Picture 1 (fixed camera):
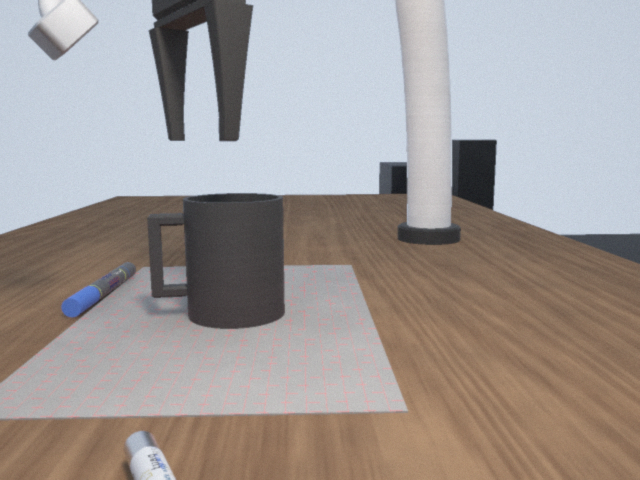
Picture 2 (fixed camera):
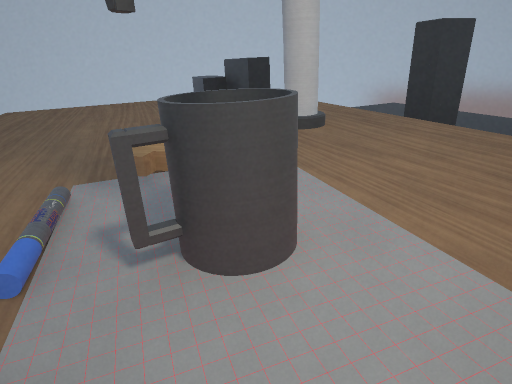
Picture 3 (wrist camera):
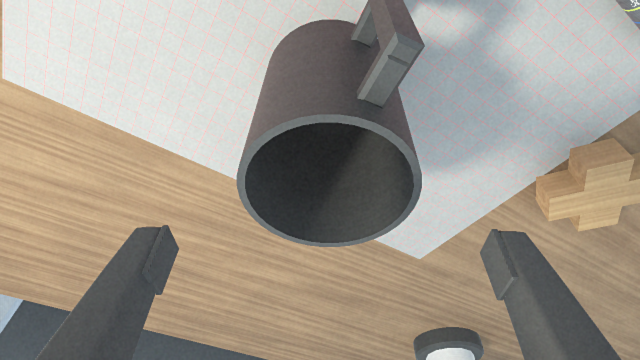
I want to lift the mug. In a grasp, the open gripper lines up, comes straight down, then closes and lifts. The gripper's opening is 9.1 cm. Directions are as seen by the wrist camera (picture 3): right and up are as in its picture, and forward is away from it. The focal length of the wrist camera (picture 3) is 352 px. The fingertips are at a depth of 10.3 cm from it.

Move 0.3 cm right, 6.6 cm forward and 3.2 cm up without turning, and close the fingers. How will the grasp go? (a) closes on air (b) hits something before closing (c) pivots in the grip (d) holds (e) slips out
d

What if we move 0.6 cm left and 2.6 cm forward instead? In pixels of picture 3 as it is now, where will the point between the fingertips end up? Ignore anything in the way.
(310, 226)

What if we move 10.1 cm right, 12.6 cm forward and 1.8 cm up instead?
(478, 178)

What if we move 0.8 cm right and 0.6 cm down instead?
(353, 259)

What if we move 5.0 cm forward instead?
(326, 219)
